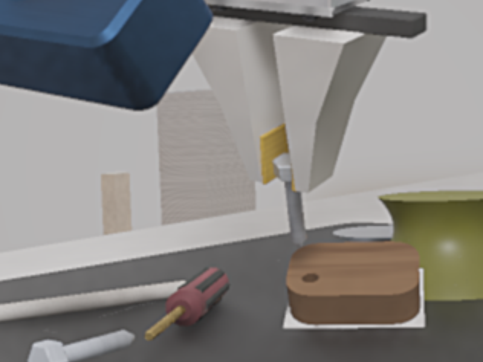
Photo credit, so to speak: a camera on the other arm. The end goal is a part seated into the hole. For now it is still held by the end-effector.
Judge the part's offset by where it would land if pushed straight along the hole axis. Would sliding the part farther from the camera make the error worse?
Yes
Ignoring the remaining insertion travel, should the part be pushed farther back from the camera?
No.
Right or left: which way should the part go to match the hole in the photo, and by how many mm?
Right, 3 mm
